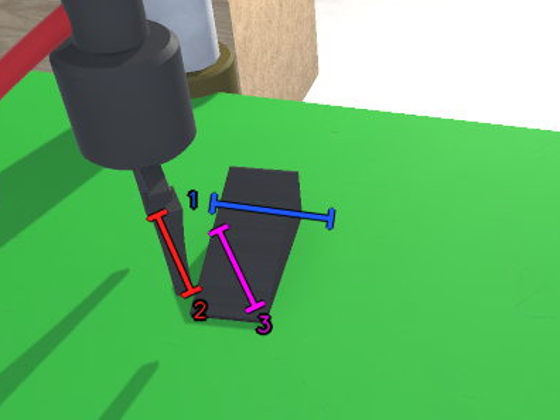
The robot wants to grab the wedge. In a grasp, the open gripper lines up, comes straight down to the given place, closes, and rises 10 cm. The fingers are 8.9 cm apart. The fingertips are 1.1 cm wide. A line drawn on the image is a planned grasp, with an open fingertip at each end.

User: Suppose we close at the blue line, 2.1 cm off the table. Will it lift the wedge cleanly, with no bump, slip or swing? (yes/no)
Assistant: yes
